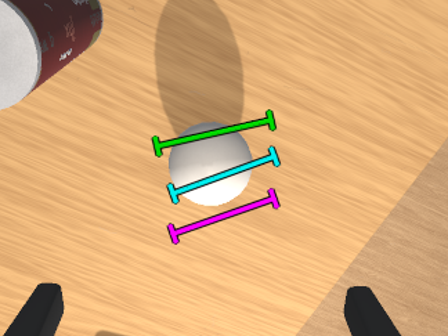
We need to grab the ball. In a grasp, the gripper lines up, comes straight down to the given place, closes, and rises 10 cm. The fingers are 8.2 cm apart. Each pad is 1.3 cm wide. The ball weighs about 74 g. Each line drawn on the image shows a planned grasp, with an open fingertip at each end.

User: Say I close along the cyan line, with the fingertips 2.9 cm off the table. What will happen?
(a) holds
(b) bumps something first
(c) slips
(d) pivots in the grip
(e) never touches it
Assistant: a
